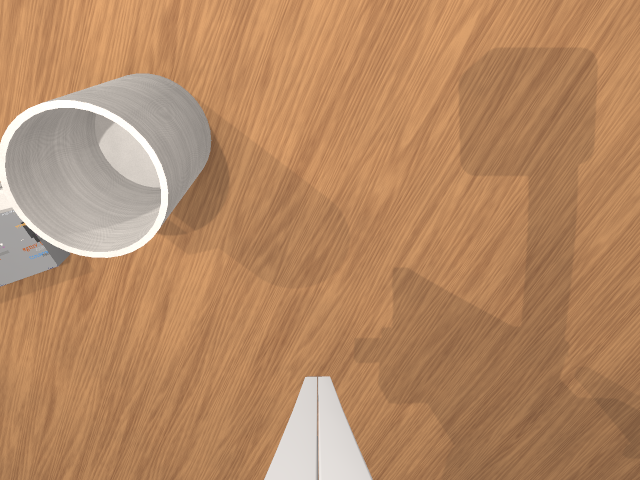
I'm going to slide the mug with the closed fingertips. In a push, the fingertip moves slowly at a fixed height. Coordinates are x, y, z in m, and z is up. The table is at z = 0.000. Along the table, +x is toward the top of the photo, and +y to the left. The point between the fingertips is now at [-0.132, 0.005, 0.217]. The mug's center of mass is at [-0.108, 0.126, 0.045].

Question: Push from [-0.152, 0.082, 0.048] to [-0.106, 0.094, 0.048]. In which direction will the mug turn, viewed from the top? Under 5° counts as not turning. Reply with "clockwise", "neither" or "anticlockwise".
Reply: anticlockwise

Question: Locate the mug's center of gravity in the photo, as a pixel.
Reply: [119, 155]
